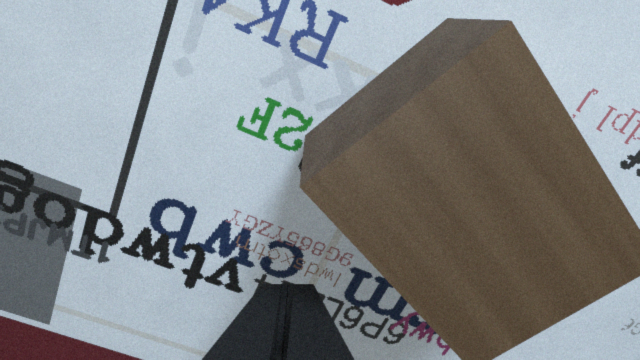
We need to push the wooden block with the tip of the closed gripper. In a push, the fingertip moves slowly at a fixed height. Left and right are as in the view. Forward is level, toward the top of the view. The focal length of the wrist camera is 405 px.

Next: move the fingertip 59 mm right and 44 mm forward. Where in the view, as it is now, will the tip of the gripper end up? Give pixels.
(480, 176)

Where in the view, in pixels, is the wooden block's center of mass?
(459, 191)

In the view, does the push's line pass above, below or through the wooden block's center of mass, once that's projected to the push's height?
Below it

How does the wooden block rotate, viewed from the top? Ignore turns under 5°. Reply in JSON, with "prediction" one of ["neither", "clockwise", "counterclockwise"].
{"prediction": "counterclockwise"}

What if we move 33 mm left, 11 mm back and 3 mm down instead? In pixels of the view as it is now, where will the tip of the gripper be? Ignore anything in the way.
(198, 314)
